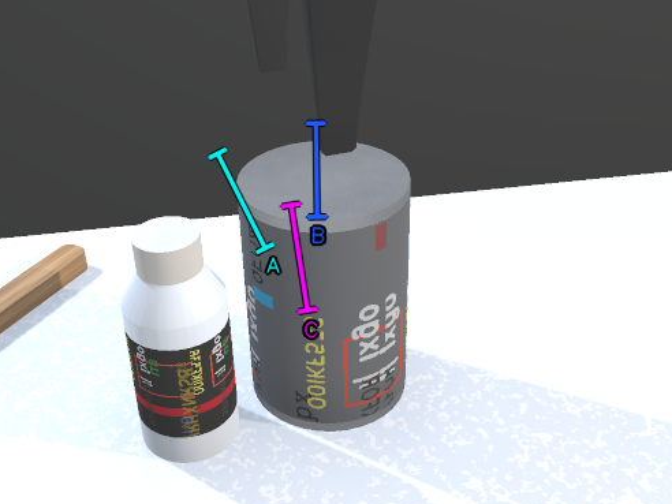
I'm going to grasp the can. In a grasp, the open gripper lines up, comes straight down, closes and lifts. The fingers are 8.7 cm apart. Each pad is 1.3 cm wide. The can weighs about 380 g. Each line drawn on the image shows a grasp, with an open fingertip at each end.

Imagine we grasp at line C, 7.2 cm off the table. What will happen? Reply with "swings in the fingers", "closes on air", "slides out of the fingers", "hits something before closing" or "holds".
holds
